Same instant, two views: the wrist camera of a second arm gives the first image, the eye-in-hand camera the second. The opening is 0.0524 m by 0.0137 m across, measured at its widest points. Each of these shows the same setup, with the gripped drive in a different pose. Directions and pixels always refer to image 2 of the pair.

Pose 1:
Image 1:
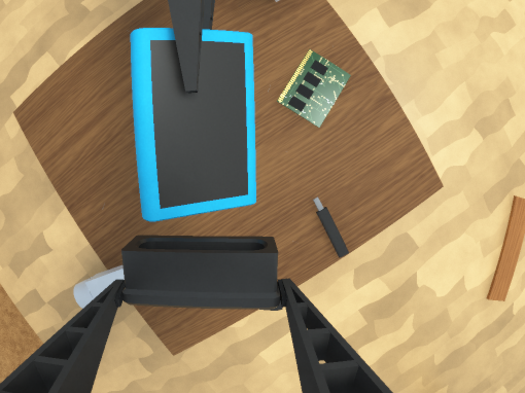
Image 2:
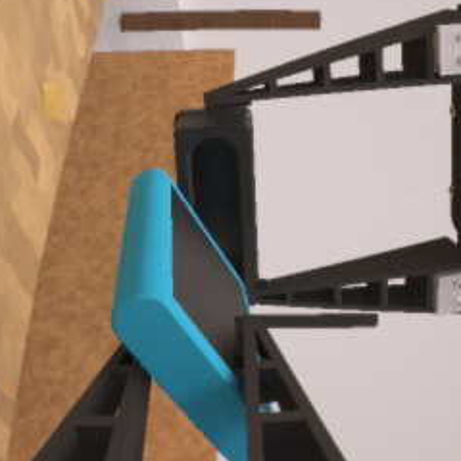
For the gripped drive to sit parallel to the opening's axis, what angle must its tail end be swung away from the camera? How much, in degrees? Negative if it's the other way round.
0
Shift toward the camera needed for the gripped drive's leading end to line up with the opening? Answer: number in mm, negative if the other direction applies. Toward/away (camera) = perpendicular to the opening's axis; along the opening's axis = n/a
2

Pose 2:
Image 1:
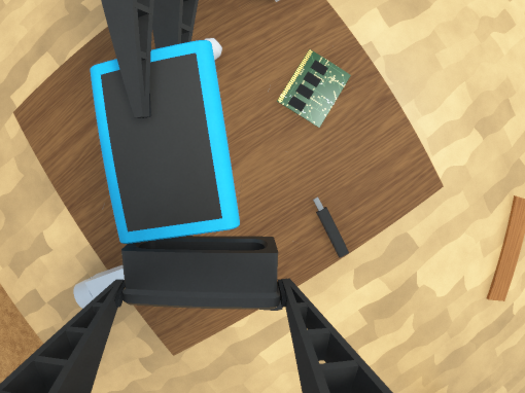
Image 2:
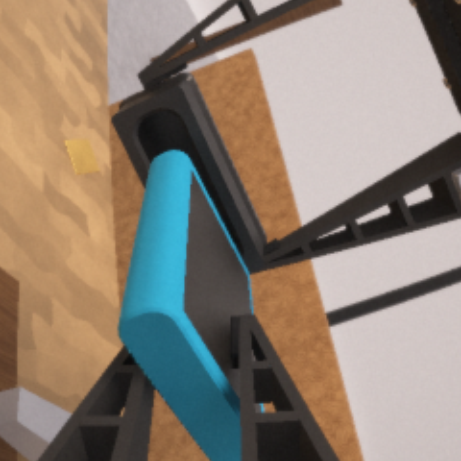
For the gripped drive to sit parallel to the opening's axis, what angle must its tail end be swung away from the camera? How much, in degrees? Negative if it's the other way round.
-7
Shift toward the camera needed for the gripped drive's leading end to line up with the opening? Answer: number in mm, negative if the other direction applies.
7

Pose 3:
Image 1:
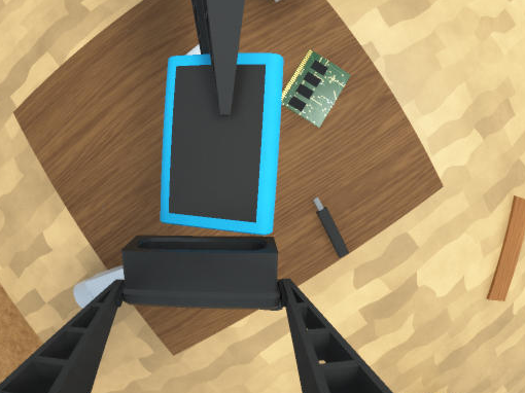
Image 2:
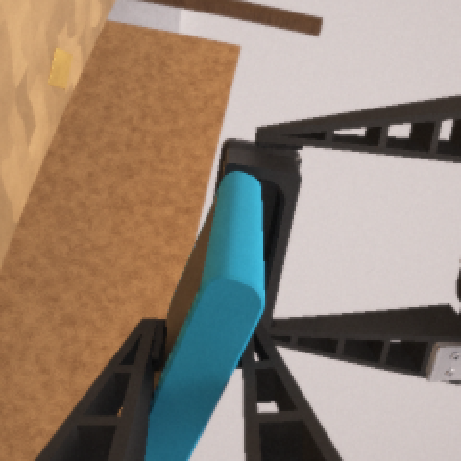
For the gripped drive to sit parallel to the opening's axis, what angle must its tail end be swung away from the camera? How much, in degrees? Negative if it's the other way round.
4
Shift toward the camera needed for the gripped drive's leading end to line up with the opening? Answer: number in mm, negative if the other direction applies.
-6

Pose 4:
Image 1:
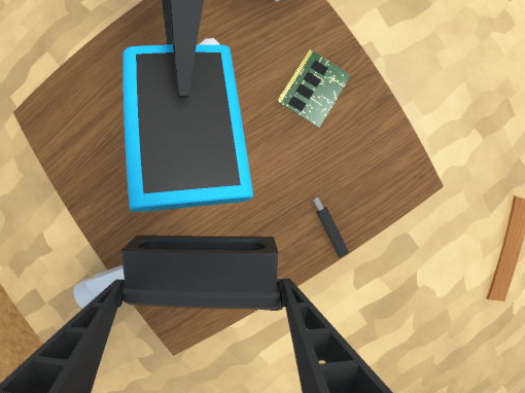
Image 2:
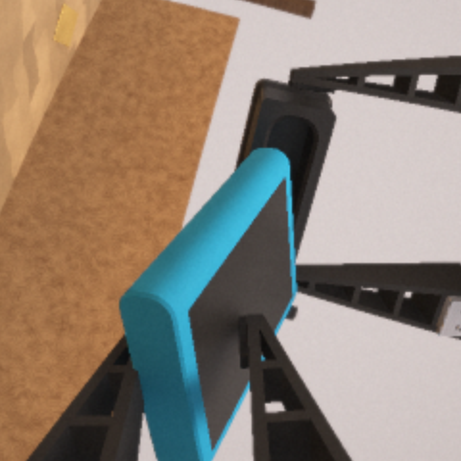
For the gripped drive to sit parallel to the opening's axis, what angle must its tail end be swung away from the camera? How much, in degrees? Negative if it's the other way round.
-1
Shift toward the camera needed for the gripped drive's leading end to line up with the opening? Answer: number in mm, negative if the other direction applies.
2

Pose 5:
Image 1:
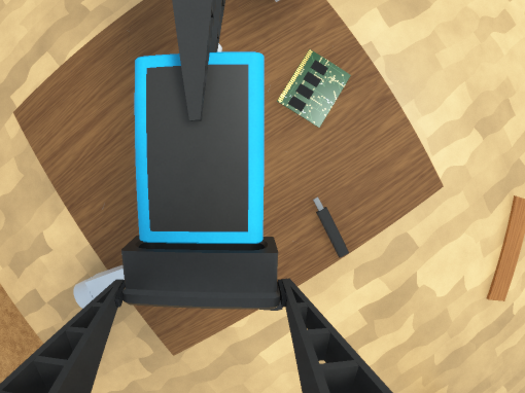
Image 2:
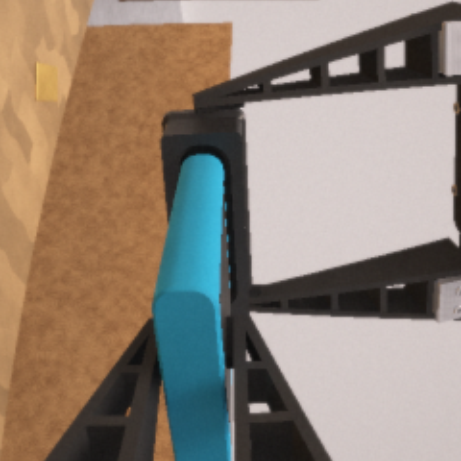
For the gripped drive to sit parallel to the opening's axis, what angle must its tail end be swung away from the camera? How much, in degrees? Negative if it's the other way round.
0
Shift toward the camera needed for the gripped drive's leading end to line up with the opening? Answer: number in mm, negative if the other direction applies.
0
